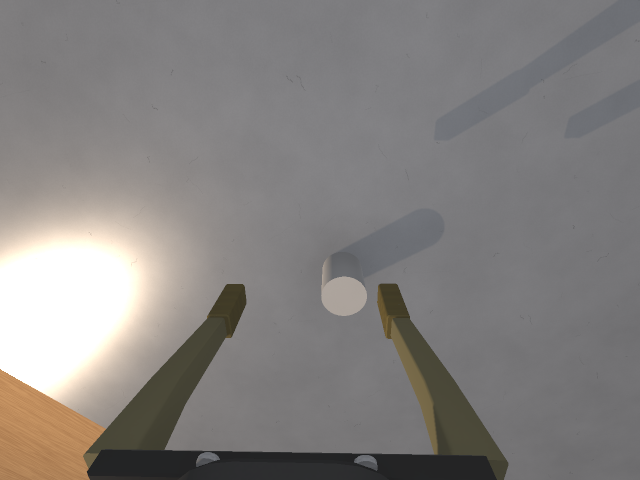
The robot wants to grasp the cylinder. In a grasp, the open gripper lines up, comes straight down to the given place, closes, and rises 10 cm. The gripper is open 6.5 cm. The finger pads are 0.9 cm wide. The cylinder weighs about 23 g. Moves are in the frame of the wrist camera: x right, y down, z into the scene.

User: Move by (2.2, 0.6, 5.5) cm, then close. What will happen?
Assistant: It's held firmly, and lifts cleanly.

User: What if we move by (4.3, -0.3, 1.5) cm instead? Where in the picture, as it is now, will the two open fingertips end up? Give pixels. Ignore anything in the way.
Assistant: (331, 284) and (452, 284)

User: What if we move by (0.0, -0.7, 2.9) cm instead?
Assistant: (257, 273) and (368, 273)
